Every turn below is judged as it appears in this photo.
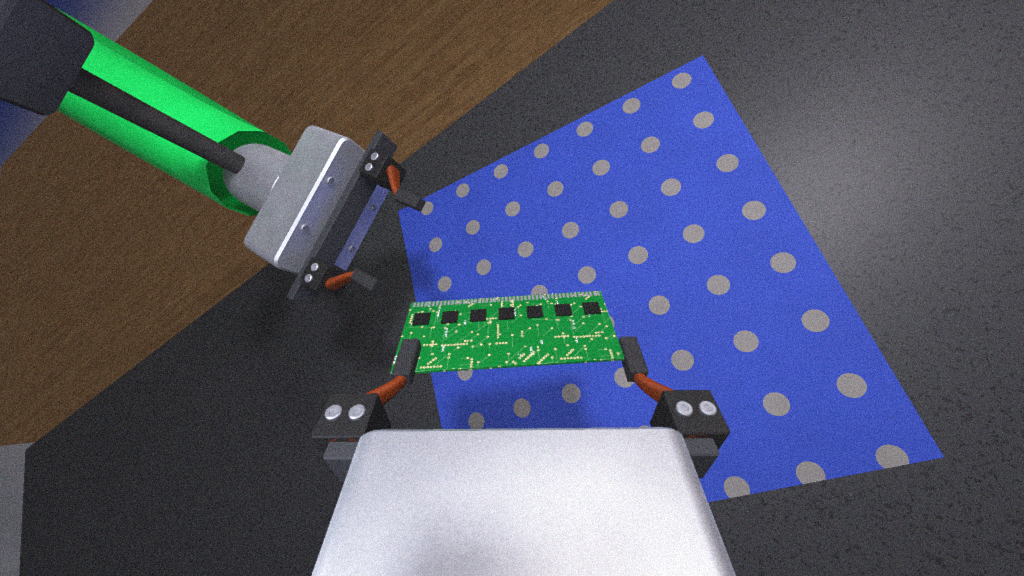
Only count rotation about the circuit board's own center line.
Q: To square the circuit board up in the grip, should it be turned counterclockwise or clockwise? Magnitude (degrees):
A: clockwise, 2°
